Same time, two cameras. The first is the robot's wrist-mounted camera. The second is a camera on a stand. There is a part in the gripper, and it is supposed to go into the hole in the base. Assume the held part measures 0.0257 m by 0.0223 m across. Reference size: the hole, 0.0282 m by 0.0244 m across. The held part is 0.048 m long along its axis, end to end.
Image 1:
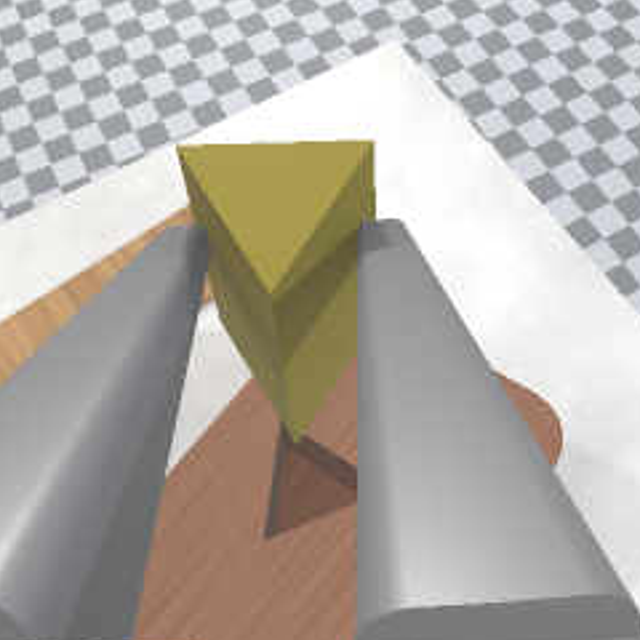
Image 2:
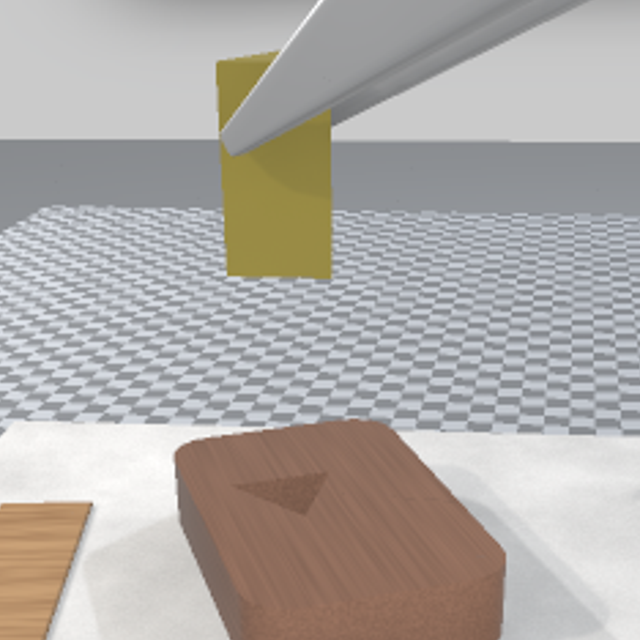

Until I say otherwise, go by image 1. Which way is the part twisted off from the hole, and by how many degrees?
Counterclockwise, 36°
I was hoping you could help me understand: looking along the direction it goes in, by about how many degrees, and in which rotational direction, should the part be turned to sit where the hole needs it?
36° clockwise
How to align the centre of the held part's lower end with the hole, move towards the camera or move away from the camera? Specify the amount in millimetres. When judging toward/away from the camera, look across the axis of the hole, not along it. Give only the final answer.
0.6 mm away
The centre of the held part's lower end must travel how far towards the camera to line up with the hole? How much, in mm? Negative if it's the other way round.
-0.6
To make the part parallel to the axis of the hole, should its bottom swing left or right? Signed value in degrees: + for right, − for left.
0
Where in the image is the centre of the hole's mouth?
[310, 482]
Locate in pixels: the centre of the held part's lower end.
[297, 360]
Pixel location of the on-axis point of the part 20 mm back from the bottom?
[288, 300]
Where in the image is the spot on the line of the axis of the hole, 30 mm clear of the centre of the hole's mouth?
[302, 427]
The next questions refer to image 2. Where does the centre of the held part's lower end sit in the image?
[284, 269]
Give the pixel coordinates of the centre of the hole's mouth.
[288, 490]
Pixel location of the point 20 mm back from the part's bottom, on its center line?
[281, 185]
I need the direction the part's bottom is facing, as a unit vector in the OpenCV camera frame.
[0.02, 0.87, 0.49]
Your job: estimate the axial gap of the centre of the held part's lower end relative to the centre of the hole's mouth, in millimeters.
59.7
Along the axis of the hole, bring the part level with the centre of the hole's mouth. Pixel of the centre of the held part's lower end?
[292, 489]
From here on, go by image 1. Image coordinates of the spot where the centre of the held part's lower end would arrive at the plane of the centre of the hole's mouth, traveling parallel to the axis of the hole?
[315, 484]
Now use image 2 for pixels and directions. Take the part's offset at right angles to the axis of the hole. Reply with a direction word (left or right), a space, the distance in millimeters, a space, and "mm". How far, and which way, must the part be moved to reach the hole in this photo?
left 0.9 mm
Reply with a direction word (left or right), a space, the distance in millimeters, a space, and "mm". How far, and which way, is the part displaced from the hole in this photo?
right 0.9 mm
